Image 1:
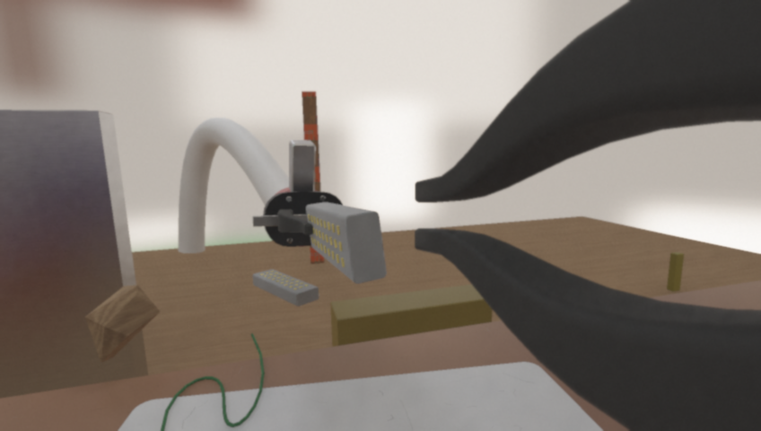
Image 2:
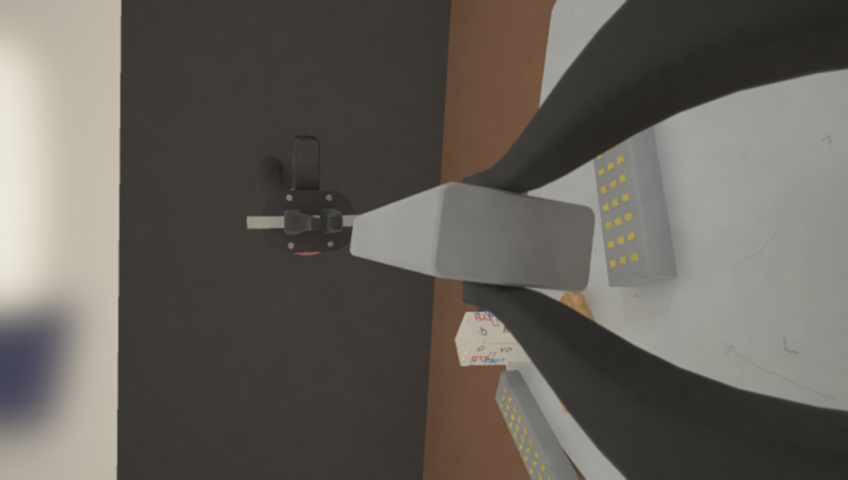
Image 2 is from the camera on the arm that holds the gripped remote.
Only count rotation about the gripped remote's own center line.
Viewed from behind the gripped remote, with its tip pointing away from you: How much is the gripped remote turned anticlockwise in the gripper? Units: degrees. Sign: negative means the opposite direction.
-7
